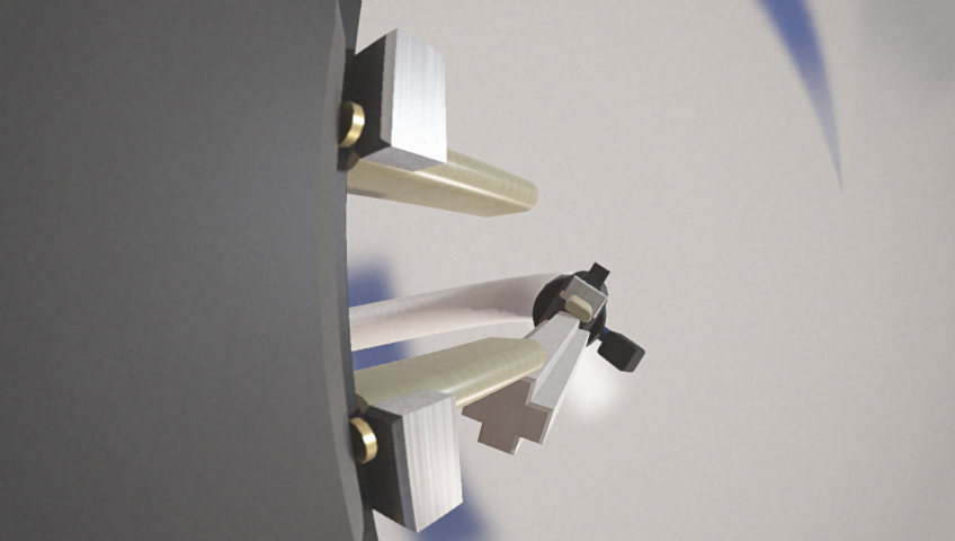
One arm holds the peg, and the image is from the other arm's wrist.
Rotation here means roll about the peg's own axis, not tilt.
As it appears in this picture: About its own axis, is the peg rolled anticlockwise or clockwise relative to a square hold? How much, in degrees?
19 degrees anticlockwise
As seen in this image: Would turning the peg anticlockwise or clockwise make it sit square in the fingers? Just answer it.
clockwise
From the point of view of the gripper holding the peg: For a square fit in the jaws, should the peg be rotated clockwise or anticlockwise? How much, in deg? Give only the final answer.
19 degrees anticlockwise
